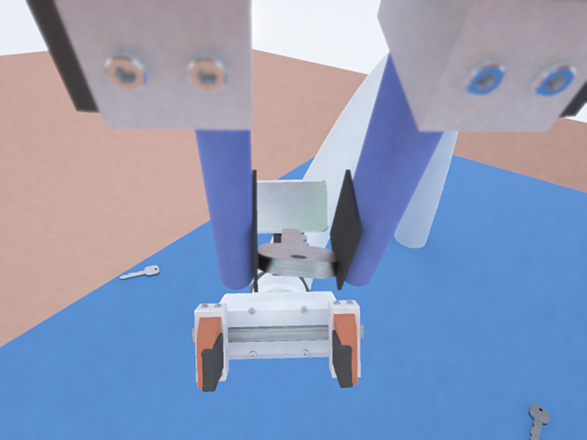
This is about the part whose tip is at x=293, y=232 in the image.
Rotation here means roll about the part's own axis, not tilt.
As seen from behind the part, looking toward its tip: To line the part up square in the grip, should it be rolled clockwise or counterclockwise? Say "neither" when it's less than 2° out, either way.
Counterclockwise
